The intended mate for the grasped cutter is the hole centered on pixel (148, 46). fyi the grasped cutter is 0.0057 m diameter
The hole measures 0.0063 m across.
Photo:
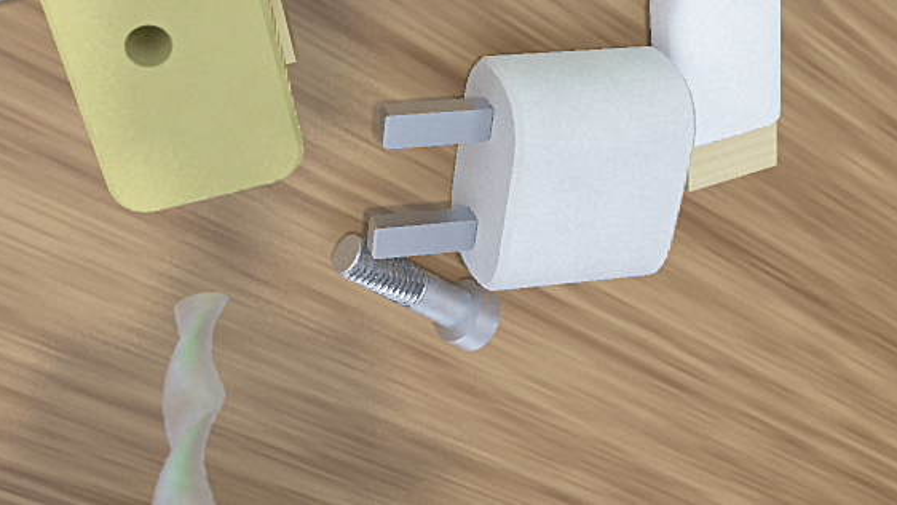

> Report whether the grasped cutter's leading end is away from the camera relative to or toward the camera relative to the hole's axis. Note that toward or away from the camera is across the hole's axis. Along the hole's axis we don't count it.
Away

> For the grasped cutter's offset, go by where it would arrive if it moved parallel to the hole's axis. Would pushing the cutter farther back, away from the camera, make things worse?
Yes

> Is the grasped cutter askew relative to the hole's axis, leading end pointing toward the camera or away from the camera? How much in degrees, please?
Toward, 0.4°

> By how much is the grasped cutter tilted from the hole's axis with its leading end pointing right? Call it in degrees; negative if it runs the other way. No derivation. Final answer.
5.8

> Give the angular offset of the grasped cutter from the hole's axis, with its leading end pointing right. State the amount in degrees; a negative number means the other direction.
5.8

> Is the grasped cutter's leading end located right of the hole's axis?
Yes

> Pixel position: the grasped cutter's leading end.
(201, 303)

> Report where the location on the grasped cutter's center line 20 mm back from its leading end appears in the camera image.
(189, 456)

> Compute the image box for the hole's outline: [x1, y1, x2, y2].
[124, 25, 172, 67]

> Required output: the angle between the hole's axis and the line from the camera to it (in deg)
28.3°

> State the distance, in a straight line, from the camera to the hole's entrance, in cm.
16.8 cm

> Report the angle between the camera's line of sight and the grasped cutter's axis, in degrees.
40.4°

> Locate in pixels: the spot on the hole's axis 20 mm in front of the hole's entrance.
(151, 127)

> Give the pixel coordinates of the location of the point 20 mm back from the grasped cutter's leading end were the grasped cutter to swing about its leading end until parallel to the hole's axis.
(212, 454)

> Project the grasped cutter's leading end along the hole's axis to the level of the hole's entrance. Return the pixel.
(182, 66)

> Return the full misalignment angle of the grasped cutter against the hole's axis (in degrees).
5.8°
